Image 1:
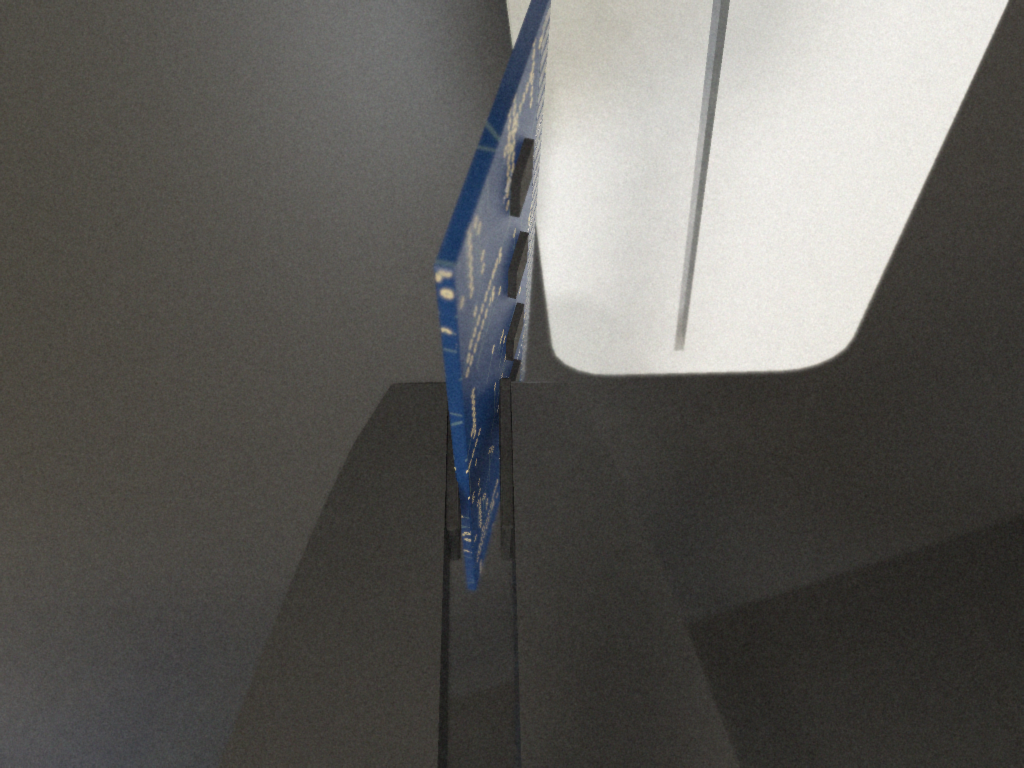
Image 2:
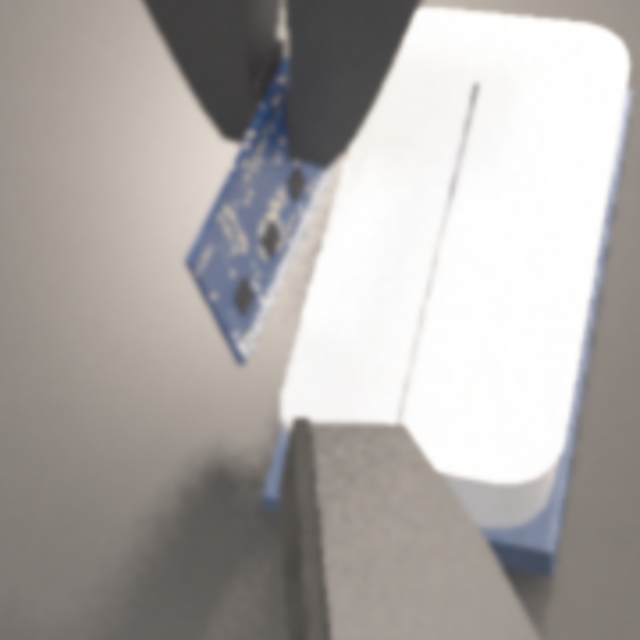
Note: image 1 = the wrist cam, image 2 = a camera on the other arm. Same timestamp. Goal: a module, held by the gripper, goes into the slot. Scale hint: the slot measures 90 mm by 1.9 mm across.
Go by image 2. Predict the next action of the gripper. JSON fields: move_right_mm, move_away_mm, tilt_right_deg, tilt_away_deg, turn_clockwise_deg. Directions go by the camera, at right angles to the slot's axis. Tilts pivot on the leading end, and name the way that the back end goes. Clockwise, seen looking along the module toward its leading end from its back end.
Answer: {"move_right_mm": 24.9, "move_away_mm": -4.0, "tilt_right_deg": 11, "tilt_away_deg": -4, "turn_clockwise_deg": -8}
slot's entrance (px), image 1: x=698, y=187
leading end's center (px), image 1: x=526, y=276
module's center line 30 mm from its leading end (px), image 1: x=471, y=463
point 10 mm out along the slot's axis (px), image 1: x=704, y=240
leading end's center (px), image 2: x=321, y=190
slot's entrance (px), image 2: x=440, y=241
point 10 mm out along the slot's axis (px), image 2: x=441, y=213
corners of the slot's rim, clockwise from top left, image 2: x=471, y=88, x=479, y=89, x=405, y=415, x=395, y=413
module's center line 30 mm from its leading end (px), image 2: x=285, y=90
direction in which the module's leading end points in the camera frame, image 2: [0.32, 0.51, 0.80]
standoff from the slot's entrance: 14.1 mm
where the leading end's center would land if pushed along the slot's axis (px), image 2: x=324, y=230
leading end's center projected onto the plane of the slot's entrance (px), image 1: x=529, y=202
